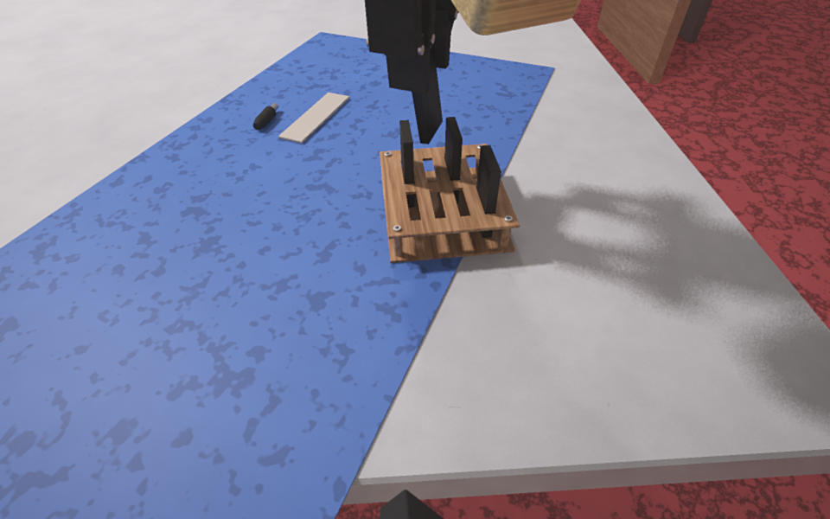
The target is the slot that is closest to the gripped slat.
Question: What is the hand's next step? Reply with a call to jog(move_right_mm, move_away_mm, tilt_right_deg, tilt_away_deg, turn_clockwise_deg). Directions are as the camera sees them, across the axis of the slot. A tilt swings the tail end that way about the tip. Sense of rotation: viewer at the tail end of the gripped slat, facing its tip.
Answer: jog(-1.0, -9.6, 8, 1, -28)

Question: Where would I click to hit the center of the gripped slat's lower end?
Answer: [431, 132]

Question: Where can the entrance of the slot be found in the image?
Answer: [429, 169]

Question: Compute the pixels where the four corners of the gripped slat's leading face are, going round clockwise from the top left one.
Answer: [434, 120], [442, 121], [428, 144], [420, 143]

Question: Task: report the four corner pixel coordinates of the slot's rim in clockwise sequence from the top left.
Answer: [422, 158], [432, 157], [437, 181], [427, 182]

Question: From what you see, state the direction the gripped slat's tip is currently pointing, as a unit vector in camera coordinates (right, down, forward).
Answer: [0.15, 0.67, 0.73]

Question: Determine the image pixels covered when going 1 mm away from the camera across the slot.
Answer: 0.9

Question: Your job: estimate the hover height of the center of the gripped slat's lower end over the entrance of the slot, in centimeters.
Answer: 2.22 cm

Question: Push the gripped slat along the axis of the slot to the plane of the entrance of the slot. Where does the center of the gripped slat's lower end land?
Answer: [431, 161]

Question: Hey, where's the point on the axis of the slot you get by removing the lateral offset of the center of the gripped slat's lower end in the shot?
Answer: [430, 140]
